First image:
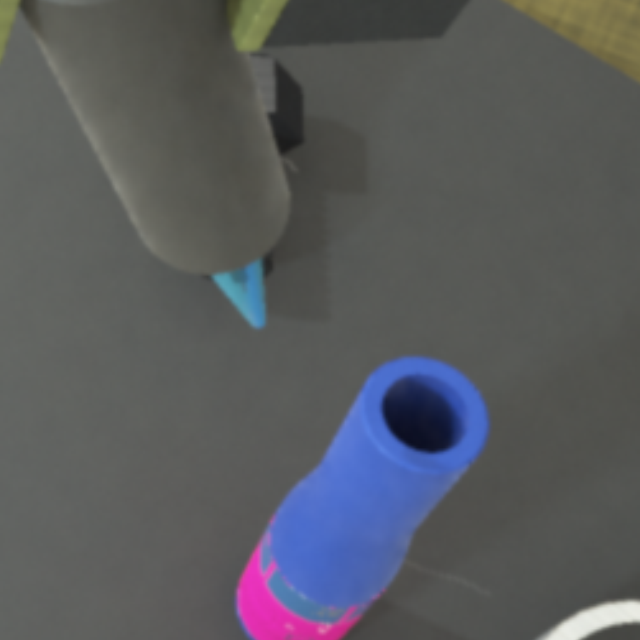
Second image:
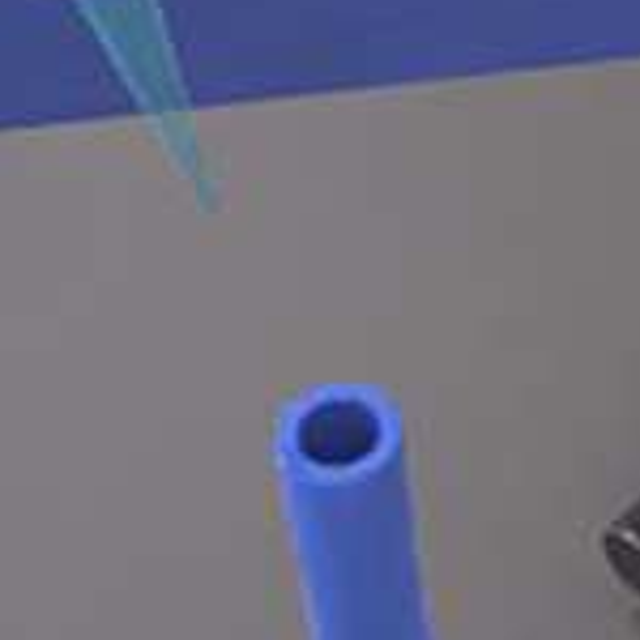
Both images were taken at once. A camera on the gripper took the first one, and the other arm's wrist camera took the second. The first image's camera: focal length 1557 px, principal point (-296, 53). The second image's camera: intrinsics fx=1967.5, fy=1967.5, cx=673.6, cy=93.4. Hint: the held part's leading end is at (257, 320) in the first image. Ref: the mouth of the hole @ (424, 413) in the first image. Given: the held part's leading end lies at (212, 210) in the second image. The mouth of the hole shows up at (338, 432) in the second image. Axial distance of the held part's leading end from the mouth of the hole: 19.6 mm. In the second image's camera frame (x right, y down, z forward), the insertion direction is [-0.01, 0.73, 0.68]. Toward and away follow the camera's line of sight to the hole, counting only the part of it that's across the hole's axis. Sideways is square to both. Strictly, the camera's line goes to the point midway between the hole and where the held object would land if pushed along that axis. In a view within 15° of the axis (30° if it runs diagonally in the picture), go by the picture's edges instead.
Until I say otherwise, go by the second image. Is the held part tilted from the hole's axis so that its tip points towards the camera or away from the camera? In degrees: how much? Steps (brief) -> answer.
Tip at (212, 210)
20 mm back along its center line: (150, 70)
If it were straight, that would be at (184, 80)
The difference has a component of 20.5 px away from the camera
At about 6.12 px/mm, that's 20.5 / 6.12 = 3.3 mm
Its upper end leans asin(3.3 / 20) = 9° that way, so its tip points towards the camera
Final answer: 9° towards

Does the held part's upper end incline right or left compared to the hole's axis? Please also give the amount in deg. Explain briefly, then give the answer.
Tip at (212, 210)
20 mm back along its center line: (150, 70)
If it were straight, that would be at (184, 80)
The difference has a component of 32.8 px left
At about 9.6 px/mm, that's 32.8 / 9.6 = 3.4 mm
Its upper end leans asin(3.4 / 20) = 10° that way, so its tip points right
Final answer: 10° left

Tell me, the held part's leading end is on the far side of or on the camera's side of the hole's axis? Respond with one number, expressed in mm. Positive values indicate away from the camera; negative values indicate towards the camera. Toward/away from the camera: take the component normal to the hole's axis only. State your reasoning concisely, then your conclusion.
The second image: tip at (212, 210), hole at (338, 432)
The first image: tip at (257, 320), hole at (424, 413)
Let g be the gap along the axis, d the offset away from the second image's camera, and s the offset to the right in the second image
s ≈ -9.2 mm
In the second image it looks 27.3 mm out along the axis: 0.62 g + 0.79 d + 0.03 s = 27.3
In the first image it looks -19.5 mm across the axis (right is positive): -1.0 d - 0.01 s = -19.5
Solving: g = 19.5 mm, d = 19.6 mm
Final answer: +19.6

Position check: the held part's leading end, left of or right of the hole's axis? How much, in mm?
9.2 mm left
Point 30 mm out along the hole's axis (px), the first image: (485, 326)
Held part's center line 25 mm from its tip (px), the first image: (226, 244)
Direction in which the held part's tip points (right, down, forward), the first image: [0.41, 0.45, 0.79]
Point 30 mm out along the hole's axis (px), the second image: (309, 255)
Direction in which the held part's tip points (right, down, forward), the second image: [0.20, 0.79, 0.58]
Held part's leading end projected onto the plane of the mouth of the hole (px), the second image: (236, 322)
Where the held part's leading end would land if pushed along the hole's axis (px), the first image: (239, 375)
